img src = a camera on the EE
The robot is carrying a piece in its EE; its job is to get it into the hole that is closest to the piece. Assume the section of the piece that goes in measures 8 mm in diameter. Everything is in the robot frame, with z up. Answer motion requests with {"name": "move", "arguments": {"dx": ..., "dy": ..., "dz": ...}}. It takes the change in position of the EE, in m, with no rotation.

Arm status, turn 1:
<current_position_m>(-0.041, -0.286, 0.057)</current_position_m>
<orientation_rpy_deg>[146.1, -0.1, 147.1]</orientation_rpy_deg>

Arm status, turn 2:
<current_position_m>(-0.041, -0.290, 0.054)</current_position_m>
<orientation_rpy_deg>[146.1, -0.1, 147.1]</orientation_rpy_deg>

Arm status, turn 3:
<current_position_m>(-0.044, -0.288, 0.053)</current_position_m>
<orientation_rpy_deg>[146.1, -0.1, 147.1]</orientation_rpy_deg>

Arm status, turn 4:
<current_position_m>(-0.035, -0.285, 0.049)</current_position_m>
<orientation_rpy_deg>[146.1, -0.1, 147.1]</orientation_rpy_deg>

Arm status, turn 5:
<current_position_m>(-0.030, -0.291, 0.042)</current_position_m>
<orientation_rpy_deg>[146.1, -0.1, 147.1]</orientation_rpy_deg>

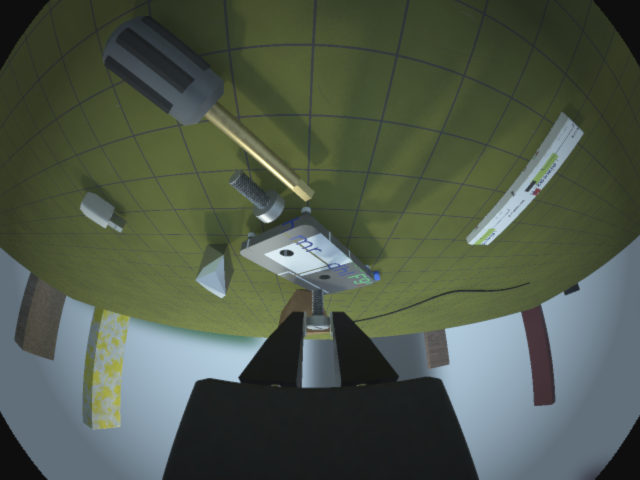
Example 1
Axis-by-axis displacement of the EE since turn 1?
(0.011, -0.005, -0.015)
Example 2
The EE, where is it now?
(-0.030, -0.291, 0.042)
